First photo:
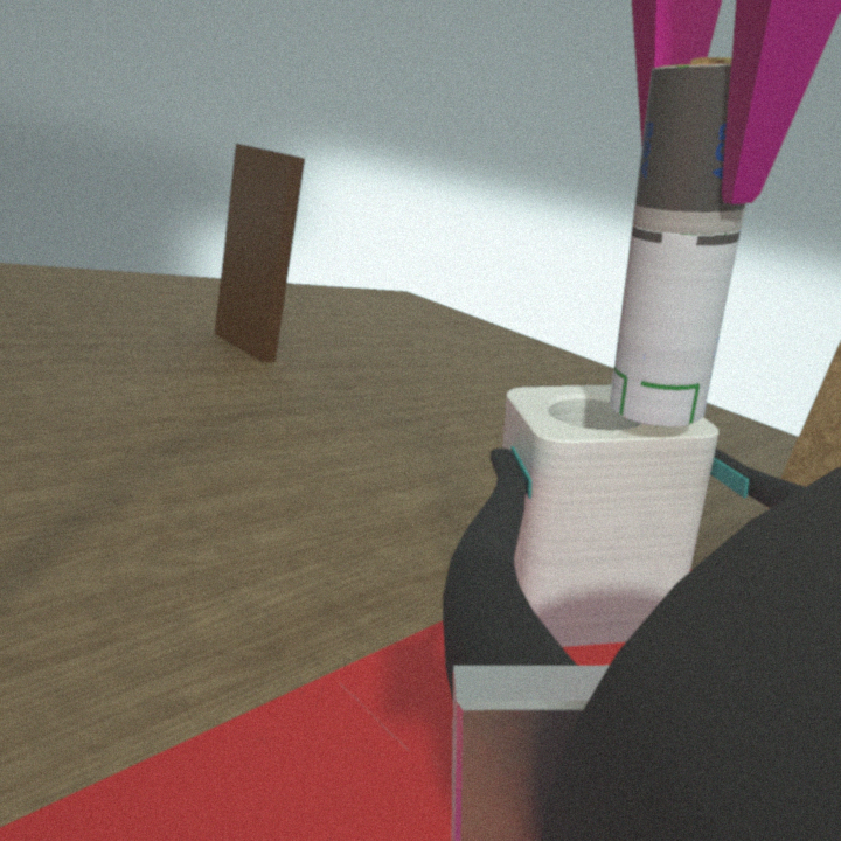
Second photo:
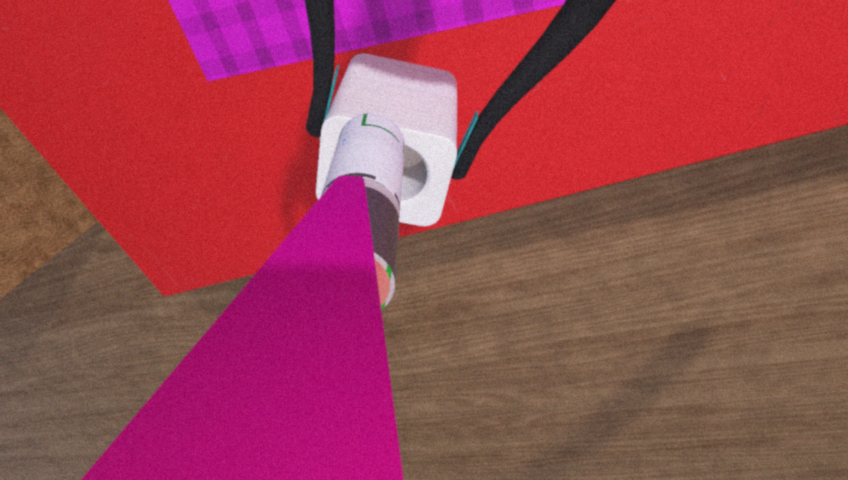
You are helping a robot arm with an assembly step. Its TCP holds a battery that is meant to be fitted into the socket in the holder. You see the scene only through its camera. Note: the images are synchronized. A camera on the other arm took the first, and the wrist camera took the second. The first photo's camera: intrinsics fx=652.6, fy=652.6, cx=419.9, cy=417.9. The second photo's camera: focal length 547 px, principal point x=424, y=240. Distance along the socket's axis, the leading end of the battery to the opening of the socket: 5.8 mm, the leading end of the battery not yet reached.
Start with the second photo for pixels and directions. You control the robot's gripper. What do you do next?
Swing the battery's tail end 2° left and 3° away from the camera, pivoting on its leading end. Move the battery 9 mm right and 13 mm away from the camera. Then push it straight in.
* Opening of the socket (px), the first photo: x=594, y=410
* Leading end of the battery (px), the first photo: x=655, y=407
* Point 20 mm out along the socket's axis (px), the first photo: x=604, y=333
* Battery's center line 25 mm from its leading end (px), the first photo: x=672, y=302
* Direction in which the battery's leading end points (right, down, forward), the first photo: [0.01, 0.90, 0.43]
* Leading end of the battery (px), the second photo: x=371, y=143
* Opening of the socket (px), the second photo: x=393, y=175
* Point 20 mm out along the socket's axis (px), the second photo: x=388, y=208
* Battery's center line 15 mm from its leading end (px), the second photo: x=367, y=165
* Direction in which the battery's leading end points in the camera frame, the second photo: [0.00, -0.57, 0.82]
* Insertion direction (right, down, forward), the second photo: [0.05, -0.61, 0.79]
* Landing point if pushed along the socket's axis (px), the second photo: x=374, y=135
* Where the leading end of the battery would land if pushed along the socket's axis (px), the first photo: x=651, y=430
